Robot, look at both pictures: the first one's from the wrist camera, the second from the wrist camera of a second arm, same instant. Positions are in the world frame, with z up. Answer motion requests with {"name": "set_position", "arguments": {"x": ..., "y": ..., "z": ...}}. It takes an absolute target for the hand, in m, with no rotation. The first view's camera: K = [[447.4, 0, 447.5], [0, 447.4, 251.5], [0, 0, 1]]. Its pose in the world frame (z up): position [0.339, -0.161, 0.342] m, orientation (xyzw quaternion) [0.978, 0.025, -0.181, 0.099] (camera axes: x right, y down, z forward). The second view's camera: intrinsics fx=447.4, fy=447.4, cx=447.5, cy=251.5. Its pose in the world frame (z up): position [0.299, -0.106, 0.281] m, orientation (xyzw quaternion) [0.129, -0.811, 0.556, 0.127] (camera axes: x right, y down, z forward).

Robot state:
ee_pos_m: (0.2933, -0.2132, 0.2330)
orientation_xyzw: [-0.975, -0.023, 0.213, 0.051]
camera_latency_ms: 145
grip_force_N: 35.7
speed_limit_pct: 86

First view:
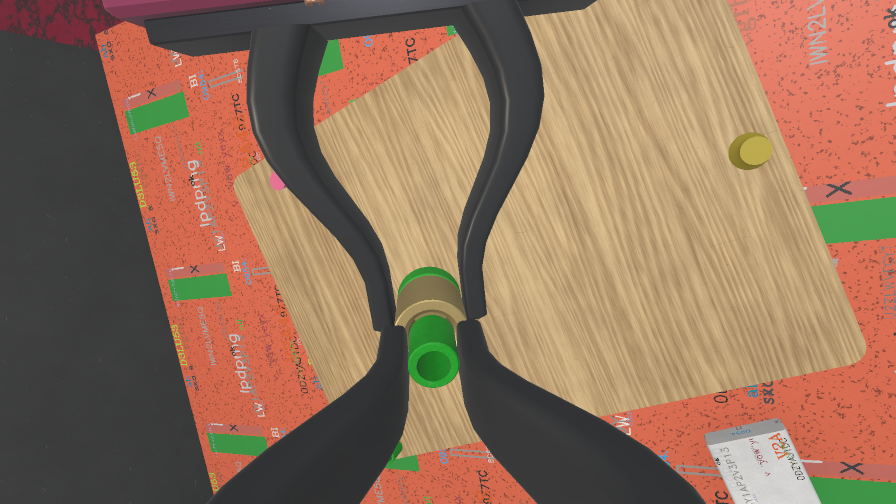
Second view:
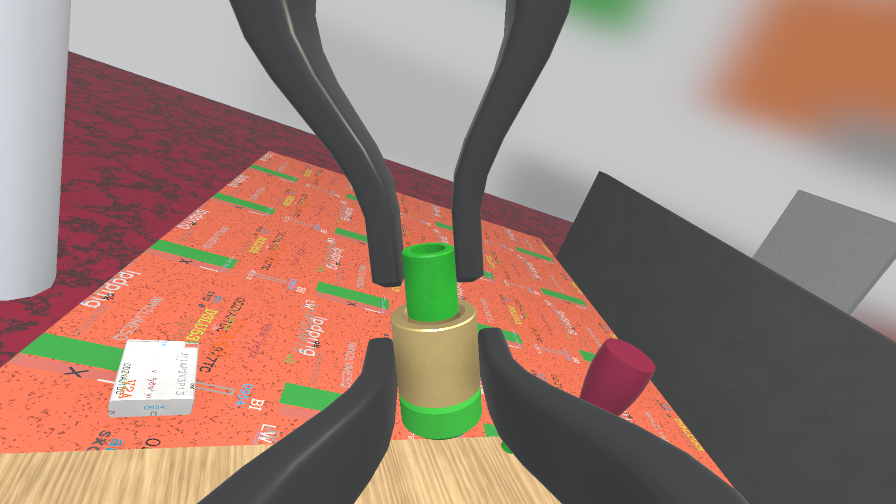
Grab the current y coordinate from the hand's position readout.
-0.2132 m

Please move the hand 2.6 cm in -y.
{"name": "set_position", "arguments": {"x": 0.2933, "y": -0.2392, "z": 0.2330}}
